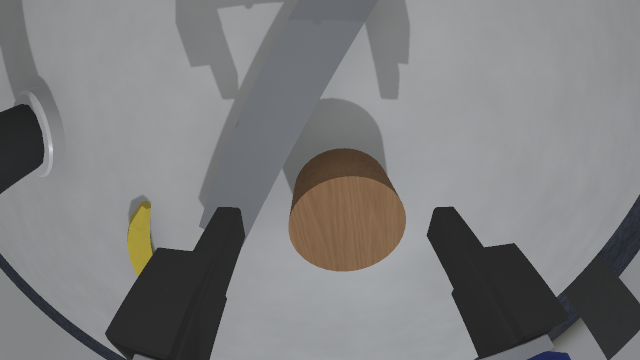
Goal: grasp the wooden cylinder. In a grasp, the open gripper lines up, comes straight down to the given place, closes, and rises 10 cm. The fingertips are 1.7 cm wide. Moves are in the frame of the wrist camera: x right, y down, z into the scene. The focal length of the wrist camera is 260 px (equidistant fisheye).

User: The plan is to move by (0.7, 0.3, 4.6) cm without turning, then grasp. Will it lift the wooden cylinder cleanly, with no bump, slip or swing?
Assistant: Yes

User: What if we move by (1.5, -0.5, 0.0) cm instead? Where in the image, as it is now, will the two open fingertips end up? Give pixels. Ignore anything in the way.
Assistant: (275, 211) and (455, 209)

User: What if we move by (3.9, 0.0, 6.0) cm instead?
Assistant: (327, 208) and (444, 206)
